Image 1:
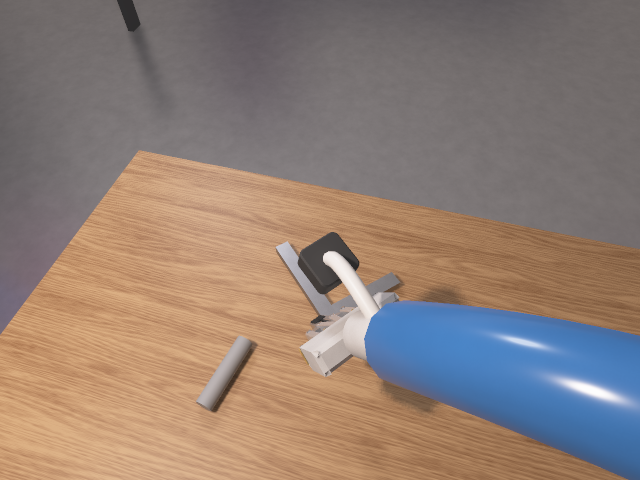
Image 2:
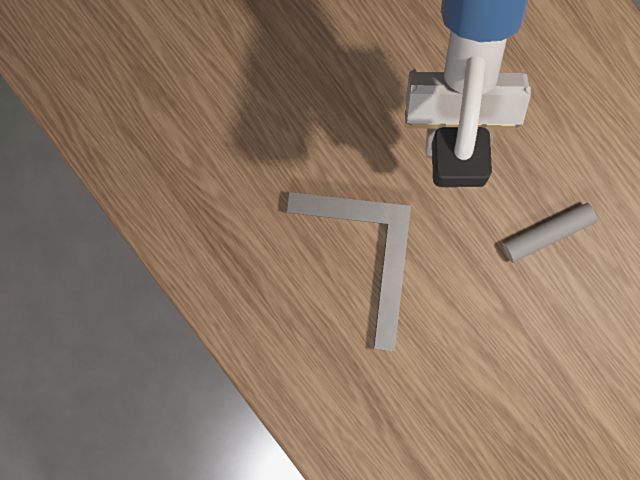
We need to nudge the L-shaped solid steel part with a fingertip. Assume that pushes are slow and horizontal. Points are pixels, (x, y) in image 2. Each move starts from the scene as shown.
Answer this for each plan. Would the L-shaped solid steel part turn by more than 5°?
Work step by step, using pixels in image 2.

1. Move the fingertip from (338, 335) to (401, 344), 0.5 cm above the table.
Center of mass: (370, 248)
Looking along the push, its line passes 9.0 cm right of the center of mass.
Pushing on the right turns it counterclockwise.
Answer: Yes.

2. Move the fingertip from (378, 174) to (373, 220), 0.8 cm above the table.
Center of mass: (370, 248)
The line of the push goes through the center of mass.
That leaves almost no lever to turn it.
Answer: No.

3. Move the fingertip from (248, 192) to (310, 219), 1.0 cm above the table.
Center of mass: (370, 248)
Looking along the push, its line passes 0.3 cm left of the center of mass.
That leaves almost no lever to turn it.
Answer: No.

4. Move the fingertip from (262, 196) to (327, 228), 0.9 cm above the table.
Center of mass: (370, 248)
The line of the push goes through the center of mass.
That leaves almost no lever to turn it.
Answer: No.
